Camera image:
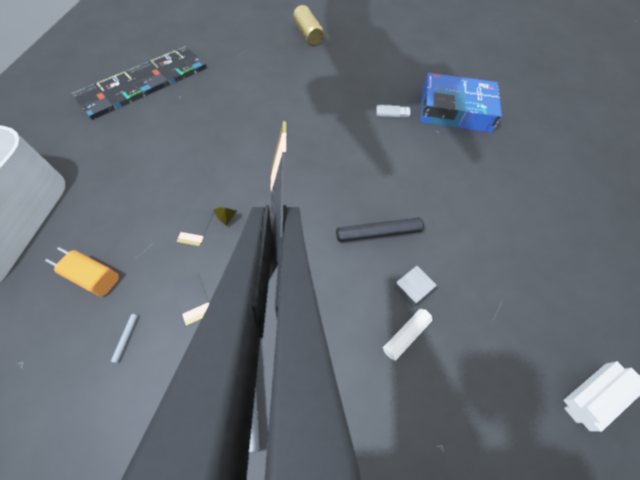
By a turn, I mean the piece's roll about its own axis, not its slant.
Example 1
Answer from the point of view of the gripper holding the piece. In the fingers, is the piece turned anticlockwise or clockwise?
clockwise
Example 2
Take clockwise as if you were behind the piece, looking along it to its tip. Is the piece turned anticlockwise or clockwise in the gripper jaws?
clockwise
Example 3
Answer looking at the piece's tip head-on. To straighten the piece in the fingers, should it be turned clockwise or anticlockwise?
clockwise
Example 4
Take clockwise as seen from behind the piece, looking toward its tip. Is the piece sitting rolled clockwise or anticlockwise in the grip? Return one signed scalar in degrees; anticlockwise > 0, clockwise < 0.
-14
